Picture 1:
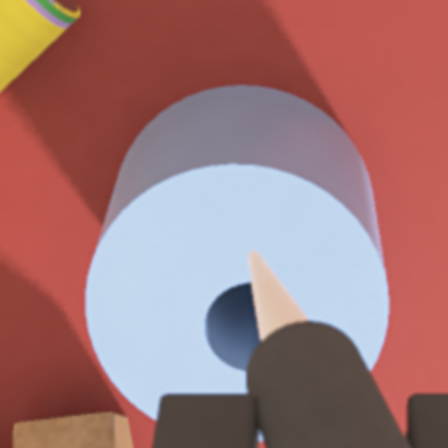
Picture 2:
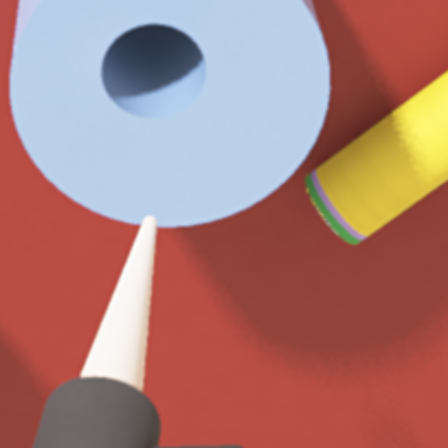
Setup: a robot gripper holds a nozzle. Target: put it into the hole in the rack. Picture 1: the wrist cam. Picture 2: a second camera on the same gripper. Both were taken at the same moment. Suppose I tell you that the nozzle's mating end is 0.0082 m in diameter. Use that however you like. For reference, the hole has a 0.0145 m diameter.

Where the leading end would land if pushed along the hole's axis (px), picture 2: (148, 174)
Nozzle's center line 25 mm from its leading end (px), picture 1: (282, 323)
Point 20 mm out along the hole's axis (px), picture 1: (250, 387)
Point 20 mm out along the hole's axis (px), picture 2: (157, 141)
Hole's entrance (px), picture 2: (153, 71)
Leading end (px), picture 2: (150, 221)
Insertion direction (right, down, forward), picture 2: [0.00, -0.50, 0.87]
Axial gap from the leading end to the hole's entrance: 12.8 mm
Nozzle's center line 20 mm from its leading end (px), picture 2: (129, 310)
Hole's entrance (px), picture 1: (253, 327)
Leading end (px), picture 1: (253, 255)
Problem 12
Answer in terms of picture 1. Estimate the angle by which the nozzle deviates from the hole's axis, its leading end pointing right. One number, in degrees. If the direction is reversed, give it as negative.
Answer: -9
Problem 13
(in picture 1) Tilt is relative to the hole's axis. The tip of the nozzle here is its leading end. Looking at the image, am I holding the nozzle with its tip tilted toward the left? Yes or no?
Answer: Yes
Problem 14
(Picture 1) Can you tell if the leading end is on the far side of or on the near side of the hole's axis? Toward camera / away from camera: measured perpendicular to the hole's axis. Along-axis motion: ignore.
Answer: Near side
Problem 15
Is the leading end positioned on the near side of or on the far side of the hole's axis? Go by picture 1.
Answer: Near side
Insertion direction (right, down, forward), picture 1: [-0.03, -0.40, 0.92]
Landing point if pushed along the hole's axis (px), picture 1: (255, 223)
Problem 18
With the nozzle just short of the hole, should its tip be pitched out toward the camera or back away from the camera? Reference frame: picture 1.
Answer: Out toward the camera
